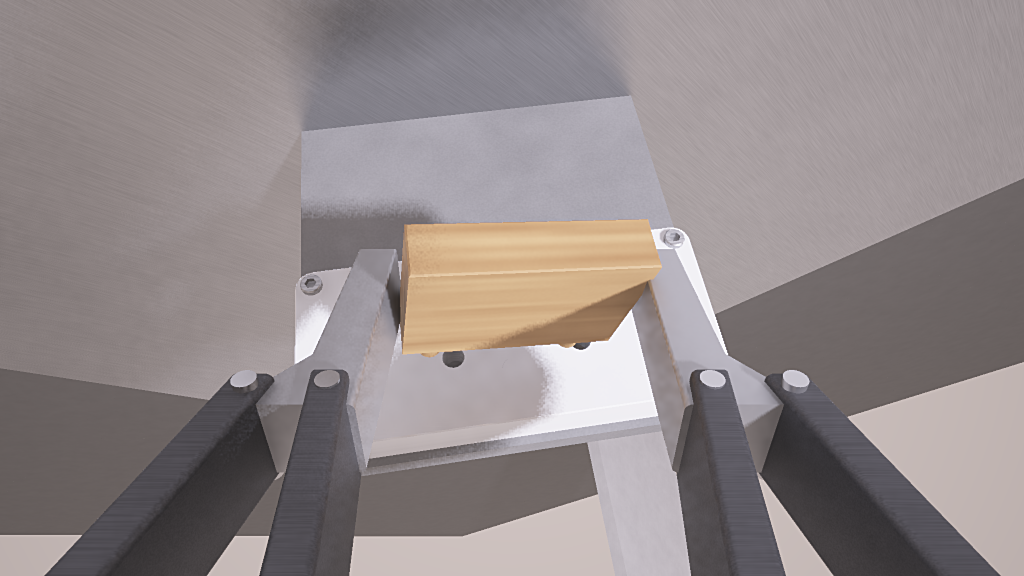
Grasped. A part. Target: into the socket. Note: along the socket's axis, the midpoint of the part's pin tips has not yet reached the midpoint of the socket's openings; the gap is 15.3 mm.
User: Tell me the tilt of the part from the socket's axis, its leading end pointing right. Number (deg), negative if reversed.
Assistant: -10
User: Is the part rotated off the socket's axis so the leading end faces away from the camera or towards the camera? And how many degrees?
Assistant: Towards, 1°
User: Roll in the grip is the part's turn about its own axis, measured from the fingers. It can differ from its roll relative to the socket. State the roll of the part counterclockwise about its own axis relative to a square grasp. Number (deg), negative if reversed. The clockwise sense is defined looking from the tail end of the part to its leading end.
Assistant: 9
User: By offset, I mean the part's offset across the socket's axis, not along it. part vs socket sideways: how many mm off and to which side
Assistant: 5.5 mm, left
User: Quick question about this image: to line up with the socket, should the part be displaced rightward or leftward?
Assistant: It should be displaced rightward.
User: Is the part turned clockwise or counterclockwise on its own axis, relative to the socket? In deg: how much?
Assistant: 0°
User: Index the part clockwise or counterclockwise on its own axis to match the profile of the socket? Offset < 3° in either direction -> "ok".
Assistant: ok
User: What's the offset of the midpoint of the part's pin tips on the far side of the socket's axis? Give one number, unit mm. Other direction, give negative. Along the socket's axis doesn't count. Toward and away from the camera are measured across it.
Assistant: -4.9
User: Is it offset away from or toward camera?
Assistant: Toward
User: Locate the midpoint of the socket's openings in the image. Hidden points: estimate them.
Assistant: [517, 348]
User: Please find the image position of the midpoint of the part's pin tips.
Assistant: [498, 342]
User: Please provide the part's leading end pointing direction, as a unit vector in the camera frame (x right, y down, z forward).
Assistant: [-0.18, 0.48, 0.86]
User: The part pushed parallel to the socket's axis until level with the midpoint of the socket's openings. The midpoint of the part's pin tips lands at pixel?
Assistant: [499, 363]
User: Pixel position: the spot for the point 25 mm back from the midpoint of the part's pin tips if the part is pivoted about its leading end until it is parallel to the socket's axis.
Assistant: [497, 302]
